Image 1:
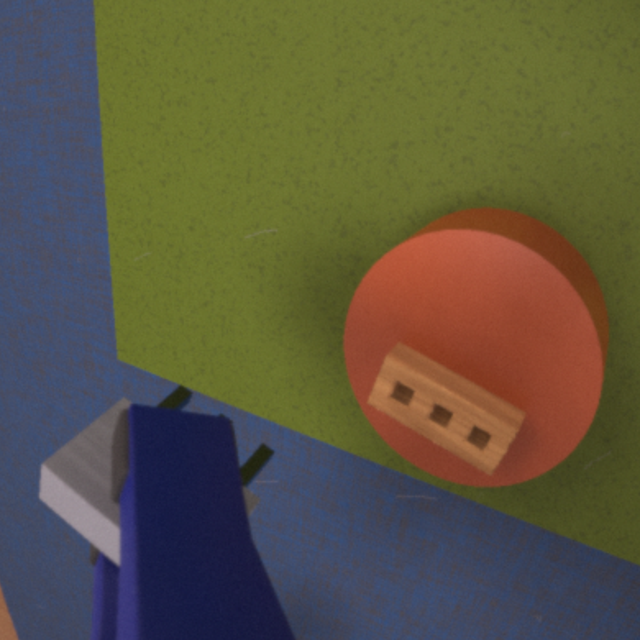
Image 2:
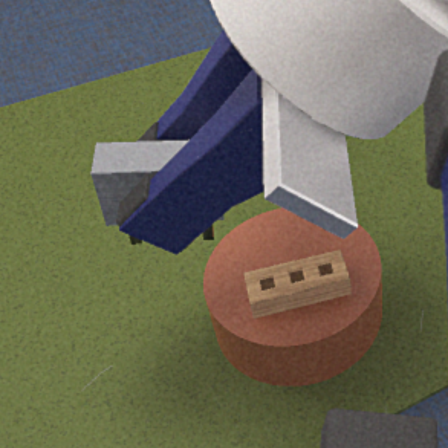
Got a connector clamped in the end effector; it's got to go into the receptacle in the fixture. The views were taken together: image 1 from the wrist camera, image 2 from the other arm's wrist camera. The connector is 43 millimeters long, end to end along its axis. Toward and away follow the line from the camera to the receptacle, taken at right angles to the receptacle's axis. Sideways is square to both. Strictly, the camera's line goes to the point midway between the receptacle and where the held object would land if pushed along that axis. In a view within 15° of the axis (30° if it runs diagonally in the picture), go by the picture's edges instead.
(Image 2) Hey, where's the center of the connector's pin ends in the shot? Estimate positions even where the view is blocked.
(173, 238)

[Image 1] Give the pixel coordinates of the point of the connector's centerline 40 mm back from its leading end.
(115, 531)

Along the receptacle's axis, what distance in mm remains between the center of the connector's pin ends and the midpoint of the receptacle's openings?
41.3 mm

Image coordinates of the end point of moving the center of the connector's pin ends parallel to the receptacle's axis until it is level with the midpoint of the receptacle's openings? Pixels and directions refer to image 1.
(310, 355)

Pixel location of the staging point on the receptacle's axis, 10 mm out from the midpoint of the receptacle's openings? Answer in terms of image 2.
(294, 259)

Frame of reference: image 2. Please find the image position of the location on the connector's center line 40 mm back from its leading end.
(158, 160)

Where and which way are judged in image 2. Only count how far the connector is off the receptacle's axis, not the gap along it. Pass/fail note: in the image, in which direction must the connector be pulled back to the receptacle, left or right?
Right

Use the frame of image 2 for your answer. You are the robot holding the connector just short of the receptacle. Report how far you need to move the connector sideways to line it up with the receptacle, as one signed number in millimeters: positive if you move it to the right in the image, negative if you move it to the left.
+40.7 mm

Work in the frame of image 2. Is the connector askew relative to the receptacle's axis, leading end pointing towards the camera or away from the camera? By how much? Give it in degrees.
Away, 4.9°

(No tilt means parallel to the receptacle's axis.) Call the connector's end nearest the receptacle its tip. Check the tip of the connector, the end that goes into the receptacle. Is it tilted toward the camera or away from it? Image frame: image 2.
Away from it

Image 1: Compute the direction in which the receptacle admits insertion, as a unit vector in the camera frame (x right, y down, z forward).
[0.65, -0.38, 0.66]

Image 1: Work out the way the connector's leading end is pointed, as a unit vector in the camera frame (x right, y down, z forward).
[0.60, -0.48, 0.64]

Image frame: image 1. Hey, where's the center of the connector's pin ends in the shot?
(225, 422)

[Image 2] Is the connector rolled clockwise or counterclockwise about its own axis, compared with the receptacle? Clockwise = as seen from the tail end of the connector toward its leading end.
Clockwise

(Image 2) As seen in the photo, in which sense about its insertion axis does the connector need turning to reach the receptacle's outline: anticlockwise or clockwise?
anticlockwise

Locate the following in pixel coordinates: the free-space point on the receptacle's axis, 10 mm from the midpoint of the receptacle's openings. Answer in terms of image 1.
(427, 435)

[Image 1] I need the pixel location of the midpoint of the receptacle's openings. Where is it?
(439, 417)

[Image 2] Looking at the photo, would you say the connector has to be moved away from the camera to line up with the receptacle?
Yes

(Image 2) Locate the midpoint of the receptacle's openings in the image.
(296, 275)

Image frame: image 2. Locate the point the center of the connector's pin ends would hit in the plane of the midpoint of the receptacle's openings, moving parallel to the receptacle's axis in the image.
(194, 307)
